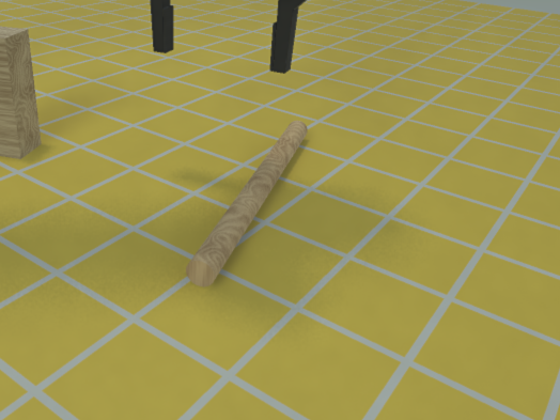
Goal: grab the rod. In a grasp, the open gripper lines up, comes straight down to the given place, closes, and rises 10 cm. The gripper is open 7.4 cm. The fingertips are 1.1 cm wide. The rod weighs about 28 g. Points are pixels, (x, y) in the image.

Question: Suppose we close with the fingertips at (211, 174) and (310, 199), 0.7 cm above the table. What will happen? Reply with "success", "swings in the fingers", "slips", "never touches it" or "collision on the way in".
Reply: success
